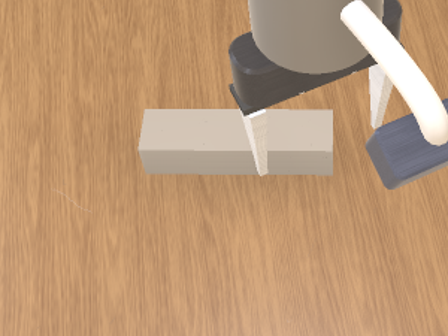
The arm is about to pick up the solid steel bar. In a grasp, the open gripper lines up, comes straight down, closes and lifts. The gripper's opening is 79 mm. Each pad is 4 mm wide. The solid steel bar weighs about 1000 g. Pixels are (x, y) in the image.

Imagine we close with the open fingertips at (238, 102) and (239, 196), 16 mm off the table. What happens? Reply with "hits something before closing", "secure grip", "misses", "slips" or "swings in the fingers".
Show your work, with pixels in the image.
Way in: clear.
The fingers overlap it by 14 mm from their tips.
Width at the pads: 35 mm
Once gripped, the pads press on it head-on.
Weight: about 1000 g
Center of mass: (238, 142), 0 mm horizontally from the middle of where it's gripped
The pads can hold that.
Answer: secure grip
